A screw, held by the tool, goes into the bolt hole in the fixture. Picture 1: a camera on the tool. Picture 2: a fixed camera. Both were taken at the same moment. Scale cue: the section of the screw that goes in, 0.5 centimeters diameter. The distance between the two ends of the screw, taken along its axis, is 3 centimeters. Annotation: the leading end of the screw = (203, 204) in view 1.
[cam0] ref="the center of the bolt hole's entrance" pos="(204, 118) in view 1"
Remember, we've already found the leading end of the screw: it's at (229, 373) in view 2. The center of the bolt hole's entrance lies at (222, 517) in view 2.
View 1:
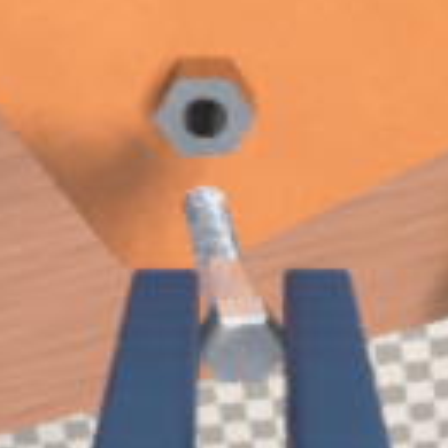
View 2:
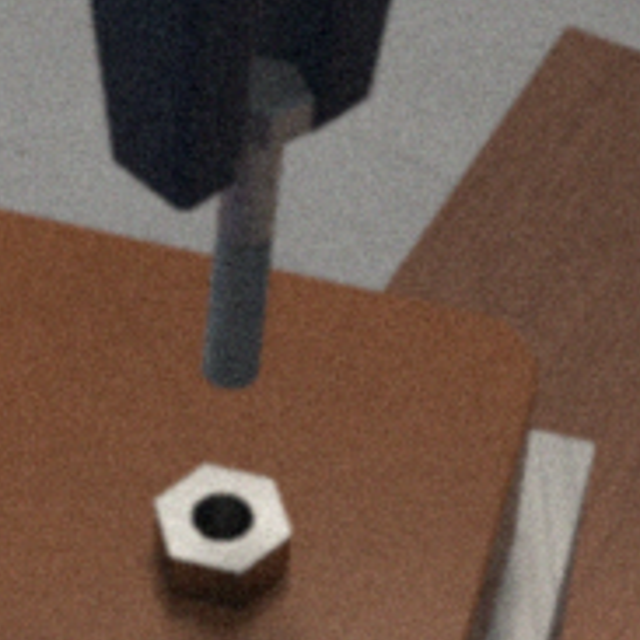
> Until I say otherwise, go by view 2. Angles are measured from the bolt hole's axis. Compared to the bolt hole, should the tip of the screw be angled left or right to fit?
Right.
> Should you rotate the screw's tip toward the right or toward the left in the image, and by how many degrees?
Toward the right, 3°
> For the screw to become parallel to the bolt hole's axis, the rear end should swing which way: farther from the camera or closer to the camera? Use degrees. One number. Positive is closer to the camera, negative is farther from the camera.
9
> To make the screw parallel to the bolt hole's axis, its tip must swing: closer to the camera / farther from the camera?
farther
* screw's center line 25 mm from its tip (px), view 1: (236, 326)
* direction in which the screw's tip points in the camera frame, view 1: [-0.15, -0.51, 0.85]
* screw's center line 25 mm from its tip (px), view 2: (255, 131)
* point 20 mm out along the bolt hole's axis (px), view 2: (227, 367)
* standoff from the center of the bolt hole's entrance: 19 mm
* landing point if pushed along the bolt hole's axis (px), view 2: (224, 515)
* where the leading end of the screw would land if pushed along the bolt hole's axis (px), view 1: (206, 118)
